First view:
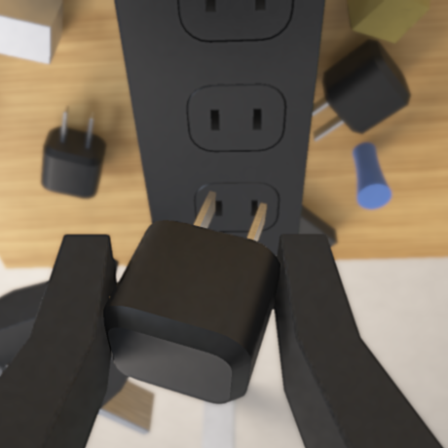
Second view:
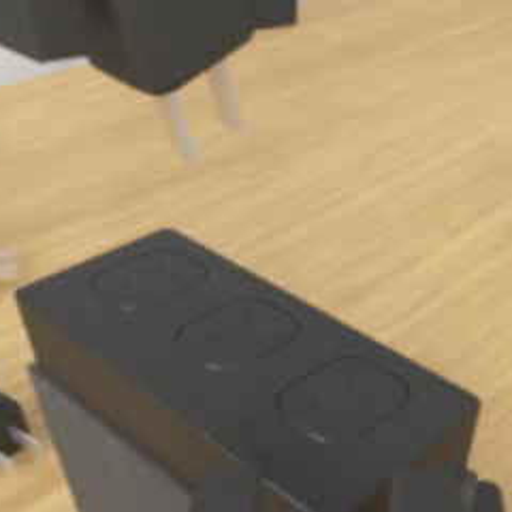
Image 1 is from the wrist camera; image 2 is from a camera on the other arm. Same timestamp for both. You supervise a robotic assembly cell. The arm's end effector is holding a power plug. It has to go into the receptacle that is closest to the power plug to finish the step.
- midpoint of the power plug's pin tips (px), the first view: (237, 205)
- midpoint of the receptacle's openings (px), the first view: (236, 119)
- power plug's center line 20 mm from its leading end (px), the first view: (212, 266)
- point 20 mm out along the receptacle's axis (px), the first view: (235, 161)
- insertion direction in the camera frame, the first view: [0.06, -0.76, 0.64]
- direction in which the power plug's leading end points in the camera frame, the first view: [0.33, -0.74, 0.58]
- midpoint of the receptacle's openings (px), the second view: (238, 331)
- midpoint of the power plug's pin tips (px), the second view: (209, 142)
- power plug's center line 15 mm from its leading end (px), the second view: (186, 69)
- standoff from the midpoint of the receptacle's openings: 43.6 mm
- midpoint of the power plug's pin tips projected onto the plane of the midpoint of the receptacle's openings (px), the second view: (226, 322)
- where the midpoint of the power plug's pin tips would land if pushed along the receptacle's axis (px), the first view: (238, 104)

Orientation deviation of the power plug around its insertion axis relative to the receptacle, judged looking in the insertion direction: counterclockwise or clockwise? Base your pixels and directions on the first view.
clockwise

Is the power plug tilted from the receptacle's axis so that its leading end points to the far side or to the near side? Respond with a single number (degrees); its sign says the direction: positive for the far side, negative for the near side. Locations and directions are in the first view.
-1

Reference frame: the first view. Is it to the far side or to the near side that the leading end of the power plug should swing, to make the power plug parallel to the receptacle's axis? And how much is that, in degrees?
1° to the far side

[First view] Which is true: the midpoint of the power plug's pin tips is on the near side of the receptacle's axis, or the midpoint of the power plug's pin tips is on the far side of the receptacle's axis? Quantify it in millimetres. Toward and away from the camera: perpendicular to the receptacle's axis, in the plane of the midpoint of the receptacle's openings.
5.3 mm to the near side

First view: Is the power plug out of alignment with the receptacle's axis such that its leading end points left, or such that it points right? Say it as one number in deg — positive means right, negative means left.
16

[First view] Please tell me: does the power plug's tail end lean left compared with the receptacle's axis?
yes

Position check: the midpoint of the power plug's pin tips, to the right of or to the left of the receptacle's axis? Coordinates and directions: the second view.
left

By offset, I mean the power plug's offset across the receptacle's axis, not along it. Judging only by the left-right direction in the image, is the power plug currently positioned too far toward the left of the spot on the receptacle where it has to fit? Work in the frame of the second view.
Yes
